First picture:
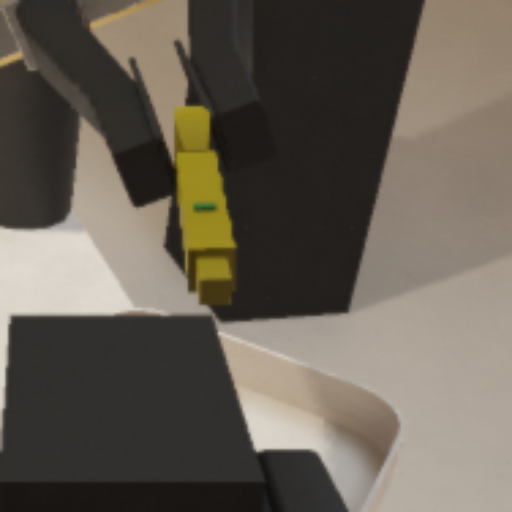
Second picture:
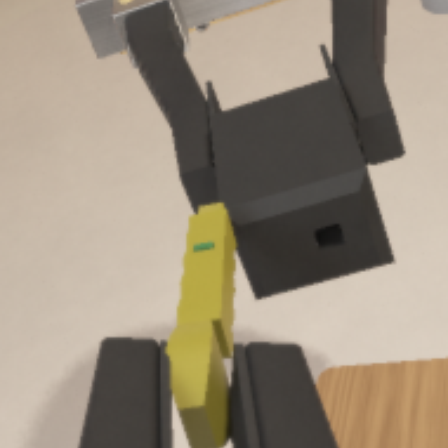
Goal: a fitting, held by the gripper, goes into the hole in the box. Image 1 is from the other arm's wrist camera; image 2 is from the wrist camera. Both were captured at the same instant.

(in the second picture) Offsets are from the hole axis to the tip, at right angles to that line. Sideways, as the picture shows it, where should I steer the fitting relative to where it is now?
Further right
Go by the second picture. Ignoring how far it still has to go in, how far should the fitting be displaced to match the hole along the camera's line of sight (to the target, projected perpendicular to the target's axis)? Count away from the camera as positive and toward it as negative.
+8.9 mm
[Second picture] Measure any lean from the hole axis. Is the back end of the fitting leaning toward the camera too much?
Yes
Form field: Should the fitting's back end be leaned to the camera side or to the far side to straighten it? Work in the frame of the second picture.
The back end should be leaned 7° to the far side.
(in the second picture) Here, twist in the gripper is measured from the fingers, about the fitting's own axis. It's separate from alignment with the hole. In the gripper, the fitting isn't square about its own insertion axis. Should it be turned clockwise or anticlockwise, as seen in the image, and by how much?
clockwise, 18°
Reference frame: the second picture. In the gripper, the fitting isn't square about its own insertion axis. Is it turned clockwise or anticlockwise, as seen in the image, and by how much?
anticlockwise, 18°
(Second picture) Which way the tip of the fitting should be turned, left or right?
It should be turned to the left.
